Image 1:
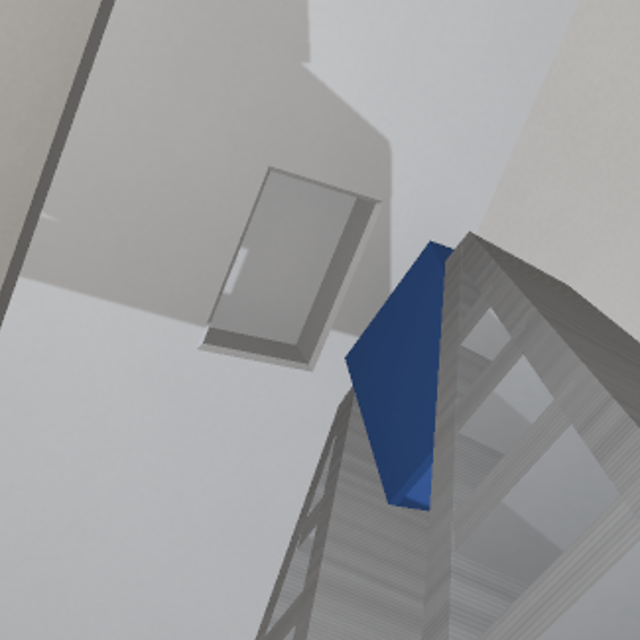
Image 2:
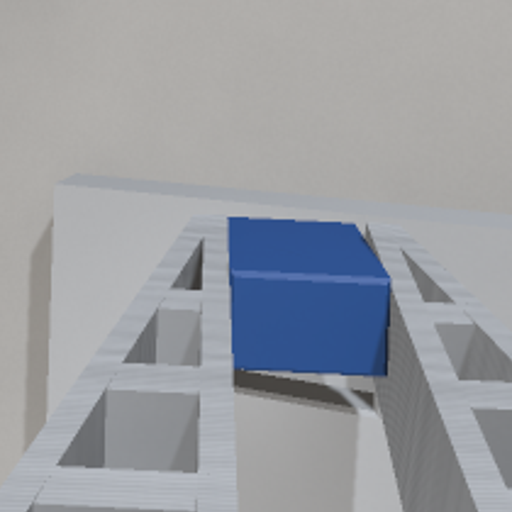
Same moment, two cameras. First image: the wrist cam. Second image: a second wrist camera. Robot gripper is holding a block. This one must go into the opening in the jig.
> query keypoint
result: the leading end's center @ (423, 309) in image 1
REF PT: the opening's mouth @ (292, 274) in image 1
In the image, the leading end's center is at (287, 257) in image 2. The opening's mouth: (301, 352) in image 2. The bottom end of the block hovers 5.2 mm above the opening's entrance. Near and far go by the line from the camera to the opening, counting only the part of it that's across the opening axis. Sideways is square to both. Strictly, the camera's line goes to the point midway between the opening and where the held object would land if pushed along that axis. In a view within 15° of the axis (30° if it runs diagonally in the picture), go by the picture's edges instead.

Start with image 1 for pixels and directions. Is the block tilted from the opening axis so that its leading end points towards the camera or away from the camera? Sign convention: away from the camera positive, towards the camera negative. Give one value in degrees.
-9
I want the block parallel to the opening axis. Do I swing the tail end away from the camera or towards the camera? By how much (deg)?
towards, 9°
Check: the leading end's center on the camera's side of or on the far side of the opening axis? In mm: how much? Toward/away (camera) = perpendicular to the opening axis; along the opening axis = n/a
far side, 13.6 mm
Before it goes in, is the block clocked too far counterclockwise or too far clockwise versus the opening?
clockwise
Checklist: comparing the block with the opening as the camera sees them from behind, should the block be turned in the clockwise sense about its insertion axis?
No
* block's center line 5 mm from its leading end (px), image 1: (434, 336)
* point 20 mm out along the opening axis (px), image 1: (349, 348)
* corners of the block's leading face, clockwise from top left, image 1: (429, 242), (498, 266), (417, 369), (350, 352)
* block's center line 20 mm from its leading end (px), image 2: (305, 312)
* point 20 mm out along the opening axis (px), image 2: (274, 420)
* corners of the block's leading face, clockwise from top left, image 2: (228, 219), (349, 225), (346, 296), (224, 289)
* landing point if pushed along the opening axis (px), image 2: (293, 247)
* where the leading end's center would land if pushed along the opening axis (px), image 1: (406, 293)
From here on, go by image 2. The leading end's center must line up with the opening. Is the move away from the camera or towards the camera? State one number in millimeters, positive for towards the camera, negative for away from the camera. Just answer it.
-14.3
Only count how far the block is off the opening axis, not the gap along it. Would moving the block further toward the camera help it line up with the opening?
No
